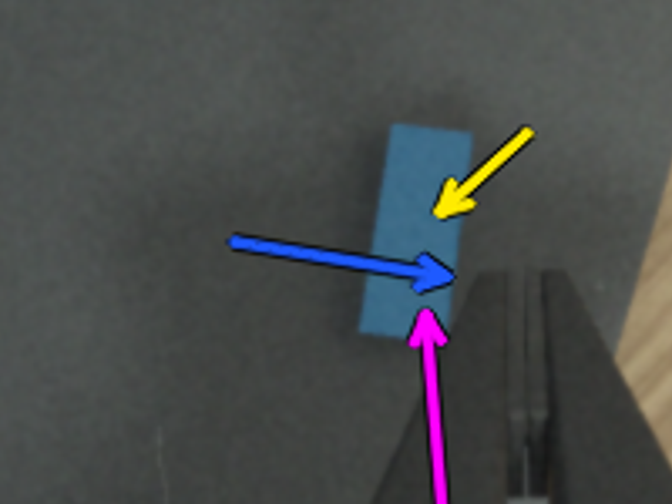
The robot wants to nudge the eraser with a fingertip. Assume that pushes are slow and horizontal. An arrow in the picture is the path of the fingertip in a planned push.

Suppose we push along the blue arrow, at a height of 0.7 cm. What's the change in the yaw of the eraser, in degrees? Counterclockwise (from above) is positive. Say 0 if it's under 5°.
49
